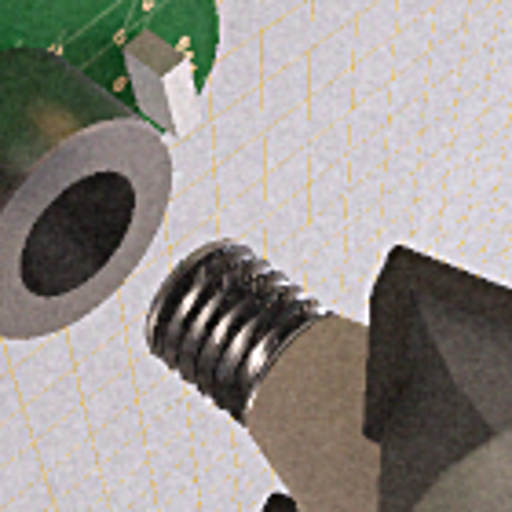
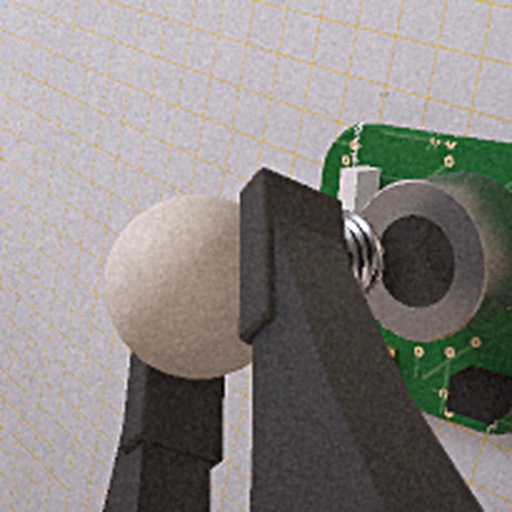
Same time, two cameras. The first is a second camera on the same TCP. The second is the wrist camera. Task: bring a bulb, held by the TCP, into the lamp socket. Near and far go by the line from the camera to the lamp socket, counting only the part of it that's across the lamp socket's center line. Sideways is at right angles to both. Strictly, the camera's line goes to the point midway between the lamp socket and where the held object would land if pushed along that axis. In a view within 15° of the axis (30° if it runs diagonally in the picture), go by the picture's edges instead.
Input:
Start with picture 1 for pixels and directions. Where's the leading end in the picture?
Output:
[193, 295]
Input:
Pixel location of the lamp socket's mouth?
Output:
[78, 235]
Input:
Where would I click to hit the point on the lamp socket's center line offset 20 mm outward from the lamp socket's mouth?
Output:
[220, 354]
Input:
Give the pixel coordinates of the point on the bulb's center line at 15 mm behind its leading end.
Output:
[308, 385]
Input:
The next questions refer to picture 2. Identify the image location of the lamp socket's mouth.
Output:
[414, 261]
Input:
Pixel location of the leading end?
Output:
[348, 254]
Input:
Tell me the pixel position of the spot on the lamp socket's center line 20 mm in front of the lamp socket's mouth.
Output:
[331, 283]
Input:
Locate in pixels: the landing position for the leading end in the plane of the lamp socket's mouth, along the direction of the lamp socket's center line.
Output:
[397, 242]
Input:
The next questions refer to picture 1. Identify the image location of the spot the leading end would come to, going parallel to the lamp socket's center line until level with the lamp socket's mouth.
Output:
[109, 226]
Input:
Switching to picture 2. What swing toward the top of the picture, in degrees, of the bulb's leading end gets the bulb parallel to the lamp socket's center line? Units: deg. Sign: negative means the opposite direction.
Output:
0
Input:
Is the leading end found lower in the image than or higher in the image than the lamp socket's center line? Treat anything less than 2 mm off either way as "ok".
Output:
Higher
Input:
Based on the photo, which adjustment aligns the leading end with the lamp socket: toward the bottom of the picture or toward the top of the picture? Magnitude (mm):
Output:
3.6 mm down
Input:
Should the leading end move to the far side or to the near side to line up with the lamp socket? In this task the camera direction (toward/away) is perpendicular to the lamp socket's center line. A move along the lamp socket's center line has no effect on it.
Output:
Near side
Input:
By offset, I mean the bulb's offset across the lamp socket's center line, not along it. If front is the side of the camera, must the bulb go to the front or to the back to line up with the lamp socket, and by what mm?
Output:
To the front, 2.2 mm.
